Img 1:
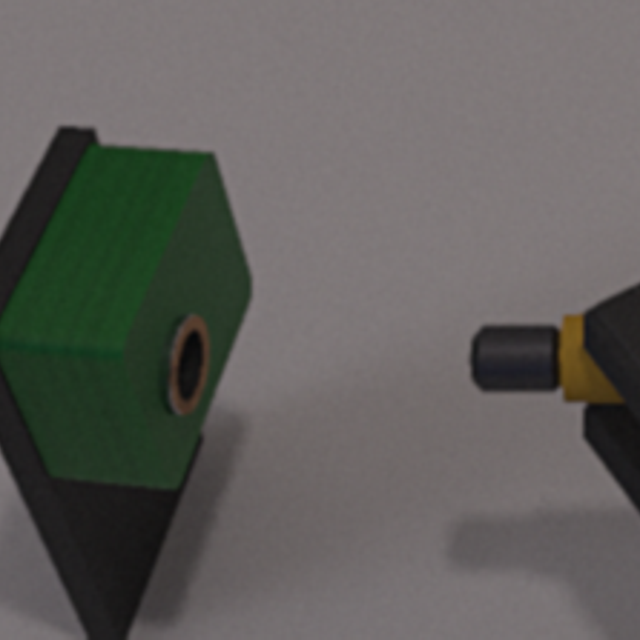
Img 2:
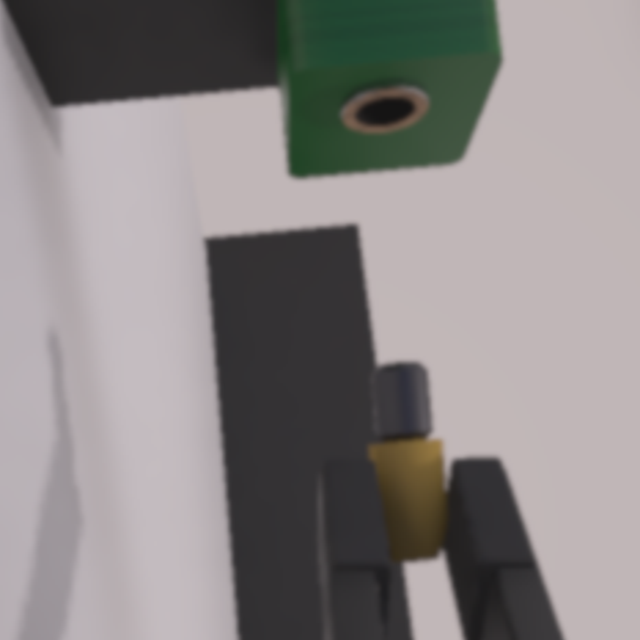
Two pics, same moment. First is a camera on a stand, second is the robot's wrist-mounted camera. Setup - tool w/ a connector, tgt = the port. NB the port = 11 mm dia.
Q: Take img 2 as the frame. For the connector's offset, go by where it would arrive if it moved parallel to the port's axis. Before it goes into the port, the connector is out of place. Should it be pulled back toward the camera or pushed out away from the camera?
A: Pulled back
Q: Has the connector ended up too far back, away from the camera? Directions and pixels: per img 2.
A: Yes
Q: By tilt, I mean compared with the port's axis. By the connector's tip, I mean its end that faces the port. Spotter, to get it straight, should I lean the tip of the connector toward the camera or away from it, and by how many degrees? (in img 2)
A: Away from the camera, 7°
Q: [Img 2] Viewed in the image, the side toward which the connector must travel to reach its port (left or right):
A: Right
